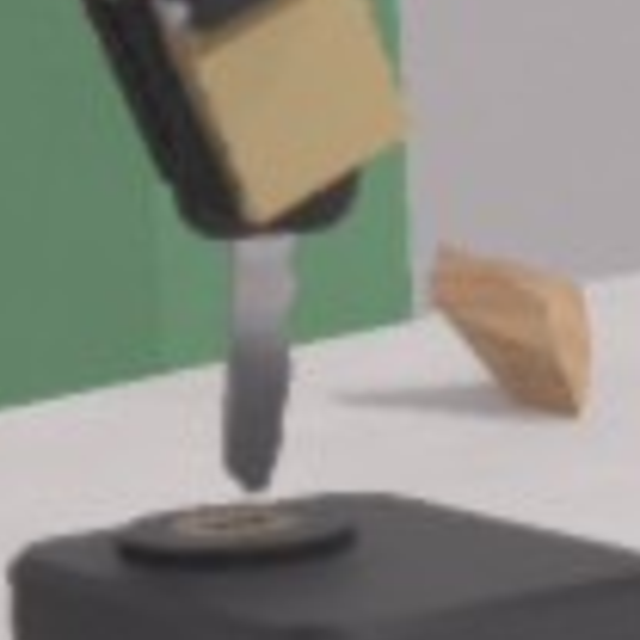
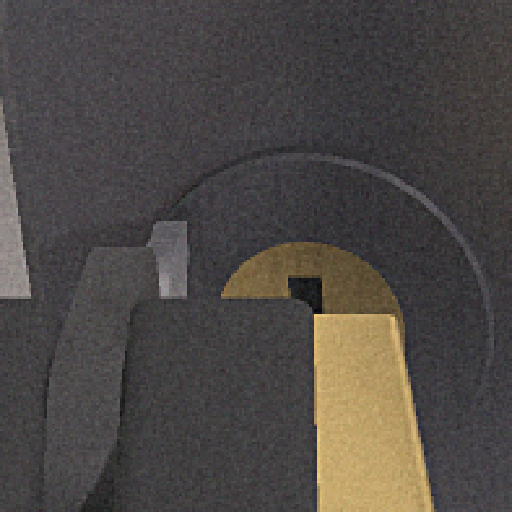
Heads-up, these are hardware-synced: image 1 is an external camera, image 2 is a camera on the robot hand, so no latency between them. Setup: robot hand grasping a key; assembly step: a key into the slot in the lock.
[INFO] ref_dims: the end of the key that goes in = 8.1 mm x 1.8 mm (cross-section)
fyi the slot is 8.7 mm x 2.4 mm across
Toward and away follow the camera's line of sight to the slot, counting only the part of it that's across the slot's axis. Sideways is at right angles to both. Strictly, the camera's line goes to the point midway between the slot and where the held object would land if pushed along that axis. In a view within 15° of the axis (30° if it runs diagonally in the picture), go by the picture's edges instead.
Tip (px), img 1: (254, 491)
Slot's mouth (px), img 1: (235, 524)
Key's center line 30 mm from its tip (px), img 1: (264, 239)
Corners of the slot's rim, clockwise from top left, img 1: (196, 528), (262, 517), (274, 520), (207, 531)
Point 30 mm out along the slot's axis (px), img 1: (220, 259)
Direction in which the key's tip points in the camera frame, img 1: [-0.08, 0.94, 0.32]
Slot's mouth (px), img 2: (309, 332)
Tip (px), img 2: (174, 237)
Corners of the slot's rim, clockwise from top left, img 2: (288, 277), (321, 276), (329, 386), (297, 386)
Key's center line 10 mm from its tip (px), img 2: (165, 284)
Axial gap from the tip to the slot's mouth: 1.5 mm
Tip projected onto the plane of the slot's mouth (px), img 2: (179, 230)
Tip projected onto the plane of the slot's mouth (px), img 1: (254, 503)
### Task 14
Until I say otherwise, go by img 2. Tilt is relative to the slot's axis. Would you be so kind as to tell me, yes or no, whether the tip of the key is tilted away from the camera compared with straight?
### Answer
Yes
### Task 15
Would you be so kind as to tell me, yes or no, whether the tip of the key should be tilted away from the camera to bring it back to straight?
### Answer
No
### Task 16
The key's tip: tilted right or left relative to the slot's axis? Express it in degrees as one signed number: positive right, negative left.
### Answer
-8
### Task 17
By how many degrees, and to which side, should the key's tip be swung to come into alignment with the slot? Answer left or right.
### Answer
8 degrees, right
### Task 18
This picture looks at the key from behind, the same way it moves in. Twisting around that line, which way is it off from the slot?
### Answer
Clockwise.
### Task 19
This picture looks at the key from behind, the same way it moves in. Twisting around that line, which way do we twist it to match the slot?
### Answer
Counterclockwise.
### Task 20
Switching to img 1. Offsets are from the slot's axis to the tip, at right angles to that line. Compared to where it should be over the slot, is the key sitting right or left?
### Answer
right
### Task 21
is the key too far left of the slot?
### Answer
no
